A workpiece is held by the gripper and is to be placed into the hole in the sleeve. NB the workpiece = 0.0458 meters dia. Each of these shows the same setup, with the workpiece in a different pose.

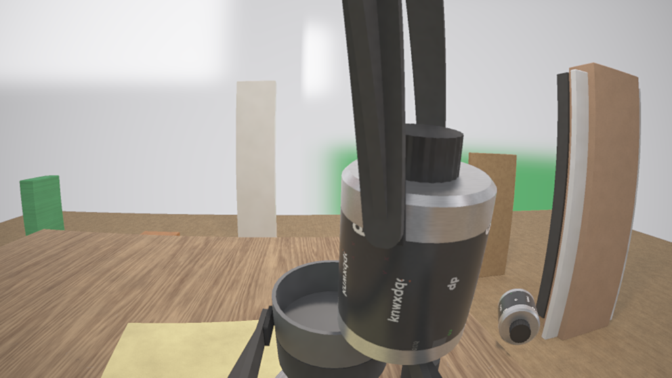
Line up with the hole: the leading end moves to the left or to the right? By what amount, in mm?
left, 26.2 mm
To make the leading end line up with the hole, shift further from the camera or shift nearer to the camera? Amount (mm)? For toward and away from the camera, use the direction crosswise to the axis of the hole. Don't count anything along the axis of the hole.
further, 15.8 mm
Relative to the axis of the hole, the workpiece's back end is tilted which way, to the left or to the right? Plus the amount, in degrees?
0°
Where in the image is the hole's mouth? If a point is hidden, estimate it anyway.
(334, 292)

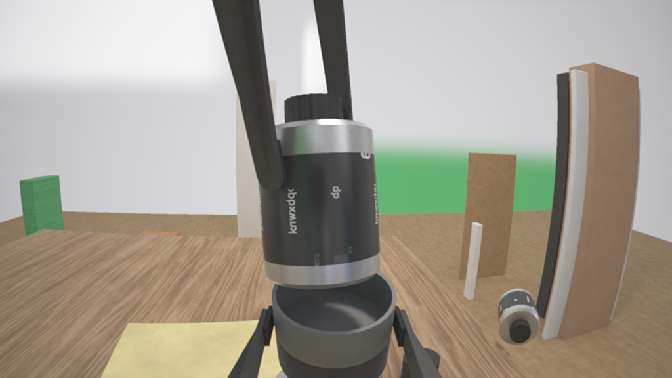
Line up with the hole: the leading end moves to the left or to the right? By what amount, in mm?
right, 4.5 mm
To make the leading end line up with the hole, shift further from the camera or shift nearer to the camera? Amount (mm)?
nearer, 2.2 mm
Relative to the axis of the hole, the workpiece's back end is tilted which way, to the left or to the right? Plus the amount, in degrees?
left, 4°
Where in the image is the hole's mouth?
(334, 292)

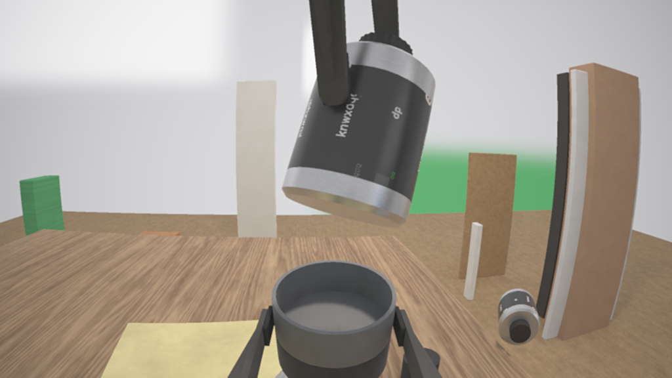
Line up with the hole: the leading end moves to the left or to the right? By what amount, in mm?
left, 2.2 mm
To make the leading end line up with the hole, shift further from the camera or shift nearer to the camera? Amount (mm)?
further, 1.2 mm
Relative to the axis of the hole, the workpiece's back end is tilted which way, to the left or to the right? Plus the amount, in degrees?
right, 14°
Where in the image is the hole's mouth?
(334, 292)

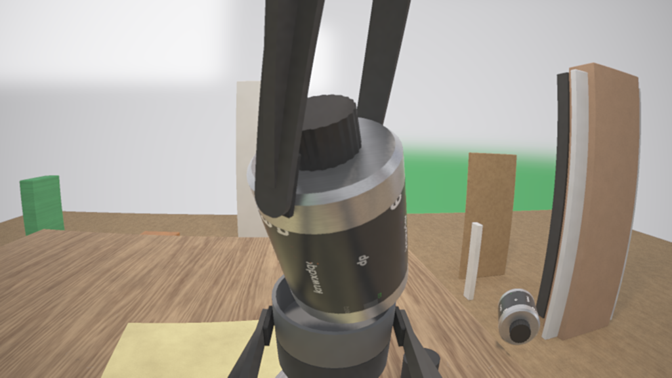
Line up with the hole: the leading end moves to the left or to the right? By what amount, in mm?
left, 5.6 mm
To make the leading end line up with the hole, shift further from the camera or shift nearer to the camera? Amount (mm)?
further, 0.9 mm
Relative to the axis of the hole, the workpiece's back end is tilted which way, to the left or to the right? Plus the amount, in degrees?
left, 10°
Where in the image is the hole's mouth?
(334, 292)

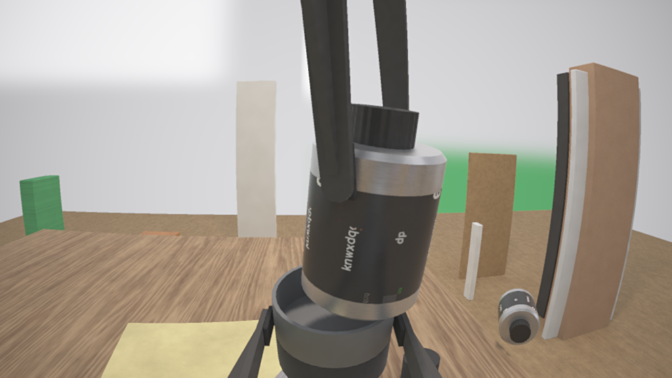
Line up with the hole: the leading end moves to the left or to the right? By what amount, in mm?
left, 10.0 mm
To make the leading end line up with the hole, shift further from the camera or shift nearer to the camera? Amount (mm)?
further, 2.1 mm
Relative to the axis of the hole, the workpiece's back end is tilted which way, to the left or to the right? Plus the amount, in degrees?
right, 5°
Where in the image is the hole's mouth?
(334, 292)

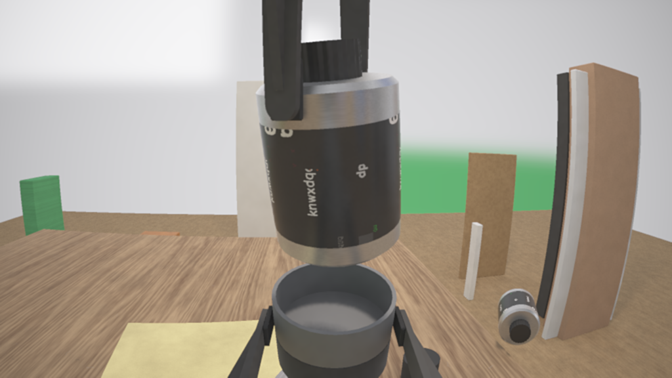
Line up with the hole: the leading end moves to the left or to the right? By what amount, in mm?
left, 1.3 mm
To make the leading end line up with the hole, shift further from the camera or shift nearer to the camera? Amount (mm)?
nearer, 2.2 mm
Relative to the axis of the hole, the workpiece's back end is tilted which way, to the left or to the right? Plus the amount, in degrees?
left, 5°
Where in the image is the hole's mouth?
(334, 292)

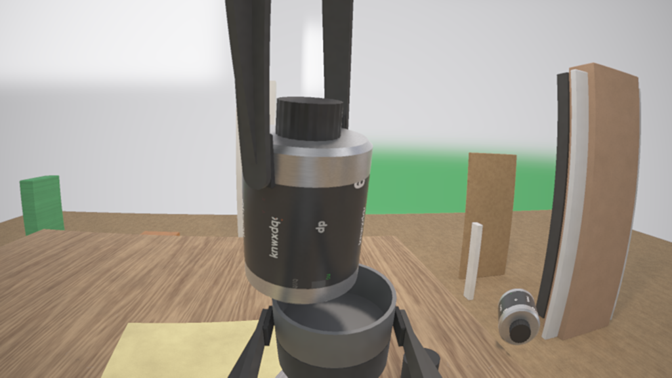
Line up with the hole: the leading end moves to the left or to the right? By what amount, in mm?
right, 13.4 mm
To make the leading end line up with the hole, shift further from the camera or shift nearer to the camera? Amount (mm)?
nearer, 6.3 mm
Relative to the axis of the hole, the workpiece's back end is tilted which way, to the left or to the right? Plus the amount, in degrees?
right, 3°
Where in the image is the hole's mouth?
(334, 292)

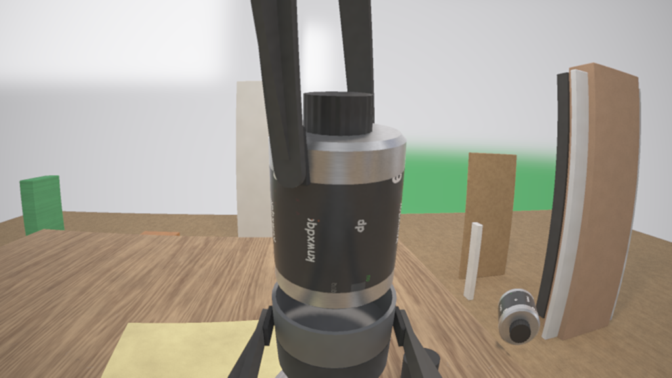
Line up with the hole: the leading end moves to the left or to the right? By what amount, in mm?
0.0 mm
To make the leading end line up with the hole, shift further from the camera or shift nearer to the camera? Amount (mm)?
0.0 mm
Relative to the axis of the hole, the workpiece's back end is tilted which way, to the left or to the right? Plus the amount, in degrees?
0°
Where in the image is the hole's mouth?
(334, 292)
